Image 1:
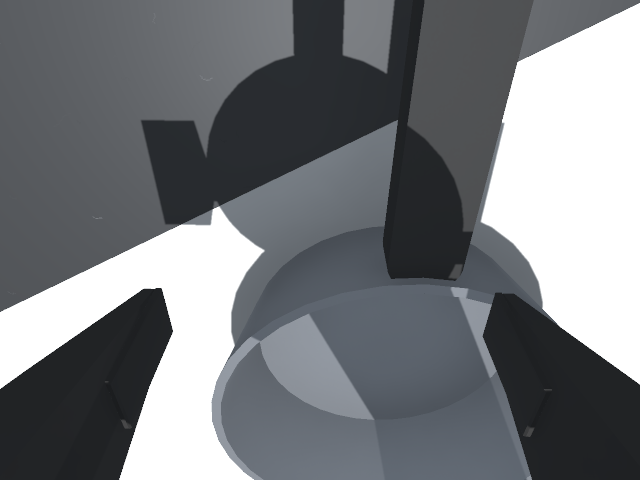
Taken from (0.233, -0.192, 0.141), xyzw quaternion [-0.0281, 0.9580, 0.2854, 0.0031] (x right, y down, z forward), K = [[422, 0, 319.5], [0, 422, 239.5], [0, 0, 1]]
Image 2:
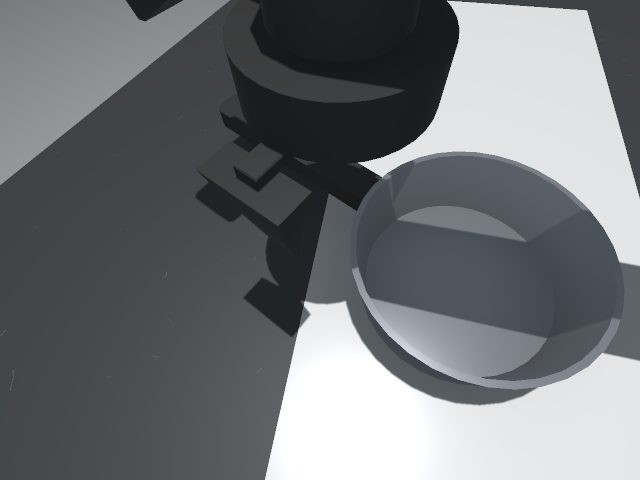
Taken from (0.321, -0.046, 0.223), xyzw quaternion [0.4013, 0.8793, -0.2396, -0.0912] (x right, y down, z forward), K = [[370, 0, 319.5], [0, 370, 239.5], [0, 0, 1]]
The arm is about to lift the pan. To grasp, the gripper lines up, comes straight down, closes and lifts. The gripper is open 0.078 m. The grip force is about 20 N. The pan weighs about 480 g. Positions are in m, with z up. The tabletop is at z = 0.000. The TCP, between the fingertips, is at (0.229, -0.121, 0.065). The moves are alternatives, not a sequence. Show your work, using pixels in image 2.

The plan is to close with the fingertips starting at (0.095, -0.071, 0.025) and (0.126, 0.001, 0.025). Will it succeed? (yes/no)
Open fingertips: (515, 145) and (601, 230)
Their height above the table: 0.025 m
Way in: clear.
Between the pads: nothing. They close 0.009 m to the side of it.
Answer: no

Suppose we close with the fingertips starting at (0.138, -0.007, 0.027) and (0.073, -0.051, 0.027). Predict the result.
Open fingertips: (580, 235) and (557, 139)
Their height above the table: 0.027 m
Way in: a finger hits the pan at (588, 217).
Answer: A finger hits the pan on the way in.
